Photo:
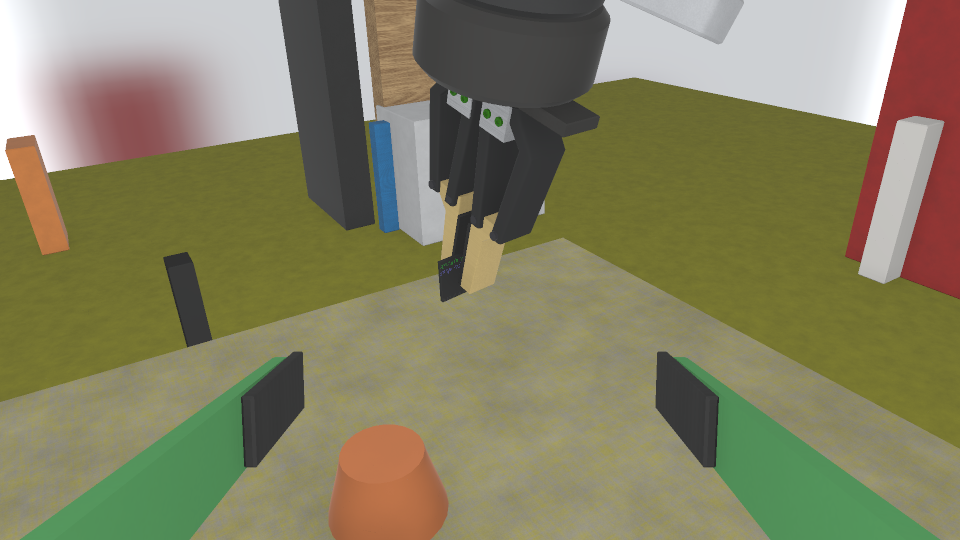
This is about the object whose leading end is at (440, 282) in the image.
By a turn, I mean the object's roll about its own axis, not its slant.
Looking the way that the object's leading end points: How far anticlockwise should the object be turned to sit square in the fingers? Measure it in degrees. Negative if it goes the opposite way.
15.9
